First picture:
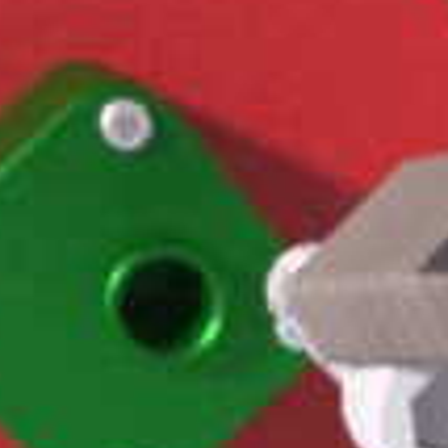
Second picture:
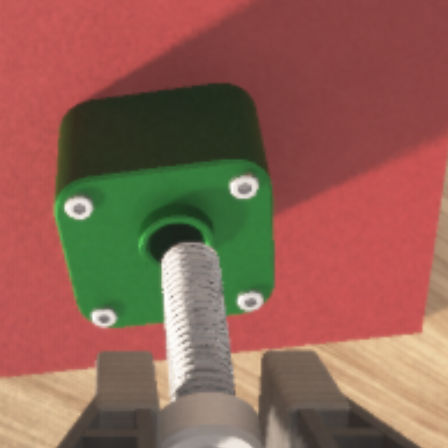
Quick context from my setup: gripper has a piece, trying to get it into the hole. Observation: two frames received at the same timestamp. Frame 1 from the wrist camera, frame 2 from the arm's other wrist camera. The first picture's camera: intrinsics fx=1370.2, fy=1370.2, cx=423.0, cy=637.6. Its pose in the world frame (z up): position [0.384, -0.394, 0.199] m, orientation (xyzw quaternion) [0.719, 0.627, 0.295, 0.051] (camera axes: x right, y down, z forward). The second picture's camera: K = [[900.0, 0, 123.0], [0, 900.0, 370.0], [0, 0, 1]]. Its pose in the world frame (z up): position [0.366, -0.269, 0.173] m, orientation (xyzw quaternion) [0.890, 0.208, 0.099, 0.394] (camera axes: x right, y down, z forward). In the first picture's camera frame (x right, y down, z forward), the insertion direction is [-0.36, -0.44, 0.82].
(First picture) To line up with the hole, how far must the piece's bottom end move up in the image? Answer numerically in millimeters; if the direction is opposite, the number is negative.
-5.8
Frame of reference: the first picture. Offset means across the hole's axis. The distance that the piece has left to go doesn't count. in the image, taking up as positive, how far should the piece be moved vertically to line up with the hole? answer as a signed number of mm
-5.8 mm
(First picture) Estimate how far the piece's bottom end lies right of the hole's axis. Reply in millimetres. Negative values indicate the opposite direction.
11.8
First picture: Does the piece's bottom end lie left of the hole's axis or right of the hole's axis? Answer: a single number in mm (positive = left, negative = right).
-11.8
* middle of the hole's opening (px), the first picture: x=169, y=308
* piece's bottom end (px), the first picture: x=310, y=289
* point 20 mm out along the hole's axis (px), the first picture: x=208, y=355
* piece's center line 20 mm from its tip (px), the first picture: x=370, y=340
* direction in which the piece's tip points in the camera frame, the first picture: [-0.35, -0.45, 0.82]
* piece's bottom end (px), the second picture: x=190, y=262
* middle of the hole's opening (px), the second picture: x=177, y=247
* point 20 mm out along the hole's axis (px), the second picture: x=183, y=319
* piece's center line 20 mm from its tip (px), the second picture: x=198, y=347
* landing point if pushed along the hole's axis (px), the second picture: x=183, y=193
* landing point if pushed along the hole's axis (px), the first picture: x=262, y=251
